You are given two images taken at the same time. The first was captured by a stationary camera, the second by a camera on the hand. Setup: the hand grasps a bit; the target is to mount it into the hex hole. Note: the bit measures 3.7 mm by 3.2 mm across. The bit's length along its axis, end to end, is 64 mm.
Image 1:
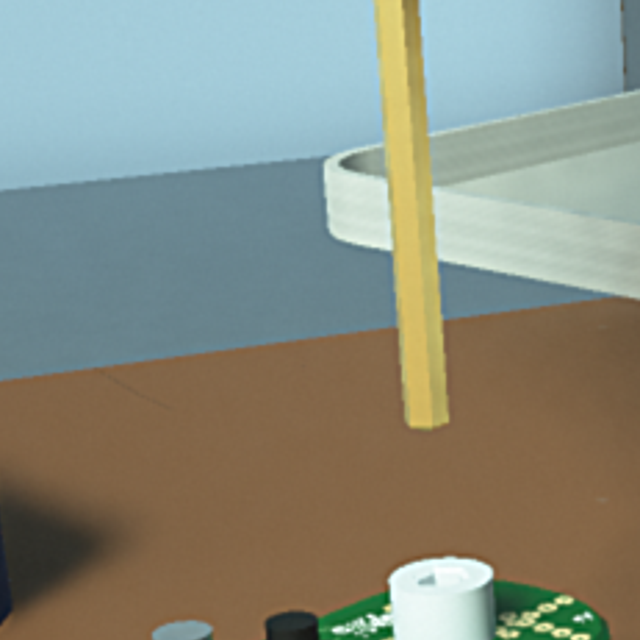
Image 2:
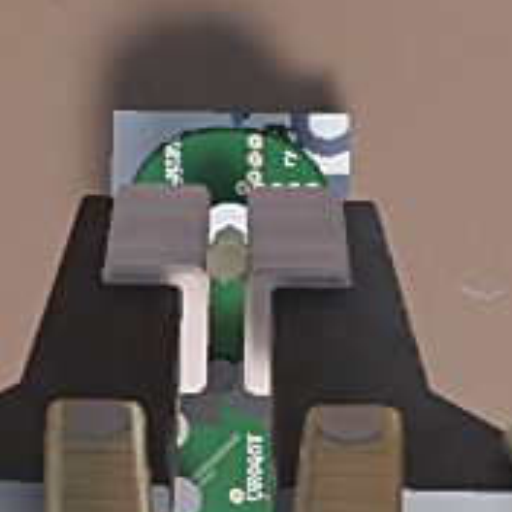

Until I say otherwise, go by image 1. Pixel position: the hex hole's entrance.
[441, 576]
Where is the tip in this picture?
[427, 424]
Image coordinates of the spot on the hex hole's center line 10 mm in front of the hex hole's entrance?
[432, 465]
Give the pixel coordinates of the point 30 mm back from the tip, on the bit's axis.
[400, 61]
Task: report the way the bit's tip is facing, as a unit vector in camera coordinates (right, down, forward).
[0.01, 0.93, 0.36]
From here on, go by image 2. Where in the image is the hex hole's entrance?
[229, 240]
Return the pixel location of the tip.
[227, 244]
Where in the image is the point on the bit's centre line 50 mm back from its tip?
[227, 257]
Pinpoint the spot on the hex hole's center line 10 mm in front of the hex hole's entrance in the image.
[229, 242]
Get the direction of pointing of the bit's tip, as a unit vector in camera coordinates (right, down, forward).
[0.01, 0.07, 1.00]
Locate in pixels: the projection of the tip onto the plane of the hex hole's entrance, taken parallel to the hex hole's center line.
[228, 241]
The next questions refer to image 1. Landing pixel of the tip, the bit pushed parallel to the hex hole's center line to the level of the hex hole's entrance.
[439, 576]
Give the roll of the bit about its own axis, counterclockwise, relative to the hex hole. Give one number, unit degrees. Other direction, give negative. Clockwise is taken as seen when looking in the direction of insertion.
0
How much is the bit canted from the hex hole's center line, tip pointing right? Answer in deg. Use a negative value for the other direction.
0
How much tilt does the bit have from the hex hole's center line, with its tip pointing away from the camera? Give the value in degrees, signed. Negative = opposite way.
0
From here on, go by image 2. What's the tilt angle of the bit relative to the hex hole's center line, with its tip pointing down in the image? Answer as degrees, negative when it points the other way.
0
